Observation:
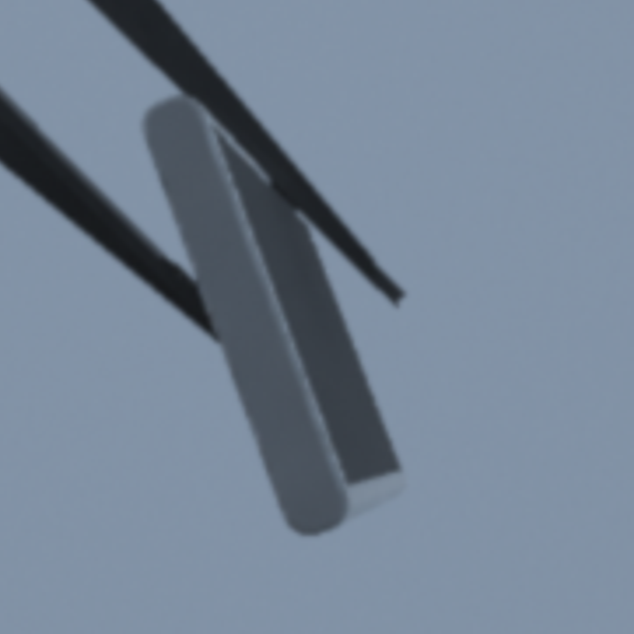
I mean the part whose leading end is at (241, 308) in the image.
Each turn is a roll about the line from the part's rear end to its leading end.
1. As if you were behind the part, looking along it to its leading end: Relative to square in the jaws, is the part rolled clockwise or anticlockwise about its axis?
anticlockwise
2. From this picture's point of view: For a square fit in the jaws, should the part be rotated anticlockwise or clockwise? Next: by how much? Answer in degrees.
24.5° anticlockwise
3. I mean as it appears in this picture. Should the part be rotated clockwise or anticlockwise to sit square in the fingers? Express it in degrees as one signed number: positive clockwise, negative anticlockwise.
-24.5
